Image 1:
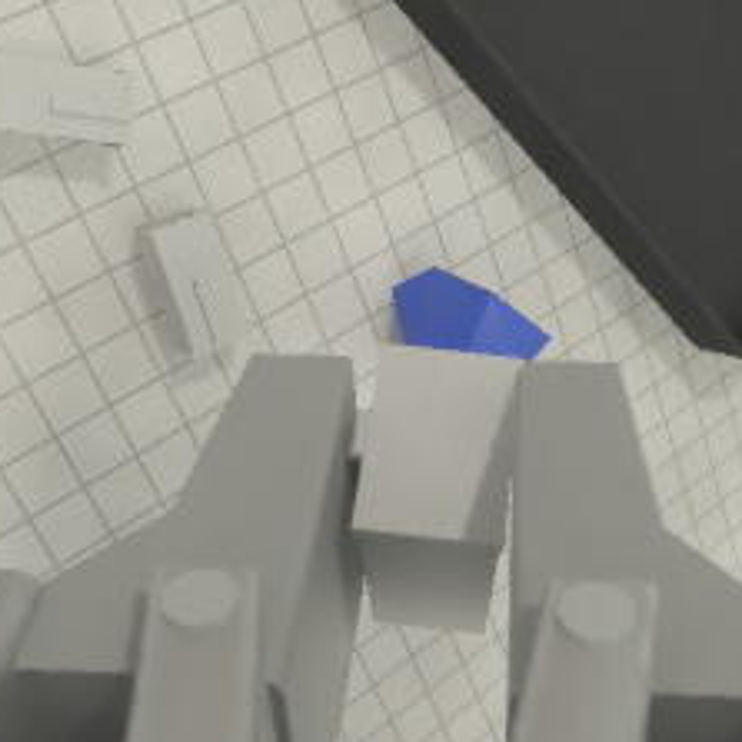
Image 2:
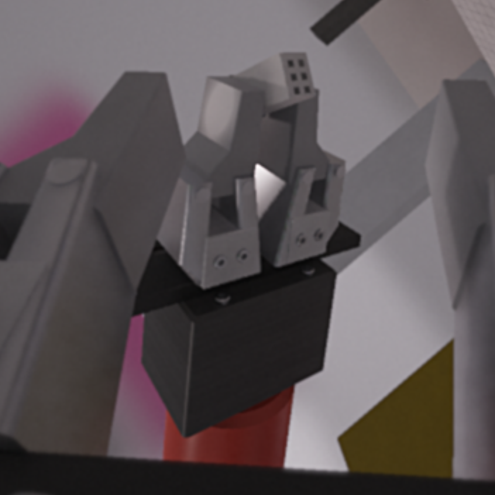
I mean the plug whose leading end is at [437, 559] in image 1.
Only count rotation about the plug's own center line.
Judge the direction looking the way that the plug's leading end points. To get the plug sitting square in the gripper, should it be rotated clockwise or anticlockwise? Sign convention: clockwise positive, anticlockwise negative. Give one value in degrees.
-4
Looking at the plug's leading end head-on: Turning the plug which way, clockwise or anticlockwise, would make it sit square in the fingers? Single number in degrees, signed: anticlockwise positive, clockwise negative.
-4
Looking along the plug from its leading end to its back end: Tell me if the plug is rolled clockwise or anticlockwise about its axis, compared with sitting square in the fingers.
Anticlockwise
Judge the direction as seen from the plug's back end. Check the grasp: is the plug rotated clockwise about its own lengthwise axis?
Yes
